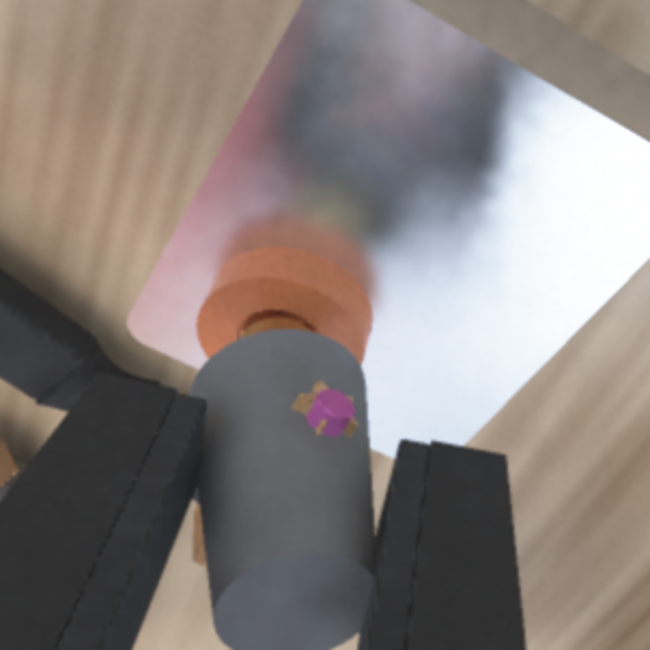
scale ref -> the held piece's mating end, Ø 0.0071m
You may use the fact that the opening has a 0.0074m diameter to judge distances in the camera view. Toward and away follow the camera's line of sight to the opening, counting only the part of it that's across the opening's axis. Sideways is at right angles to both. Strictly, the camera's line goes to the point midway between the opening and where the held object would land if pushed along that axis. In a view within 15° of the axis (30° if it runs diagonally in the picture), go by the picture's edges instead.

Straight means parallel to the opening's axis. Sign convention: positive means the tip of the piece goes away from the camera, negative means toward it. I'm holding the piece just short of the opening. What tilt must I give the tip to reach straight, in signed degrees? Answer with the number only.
-11
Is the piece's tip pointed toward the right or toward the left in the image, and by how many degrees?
Toward the left, 16°
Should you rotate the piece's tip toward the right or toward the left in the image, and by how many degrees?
Toward the right, 16°
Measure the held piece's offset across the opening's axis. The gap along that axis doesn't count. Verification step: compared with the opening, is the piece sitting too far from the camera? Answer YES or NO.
NO
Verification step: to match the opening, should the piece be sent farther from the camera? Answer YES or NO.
YES
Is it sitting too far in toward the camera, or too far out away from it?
Too far in toward the camera
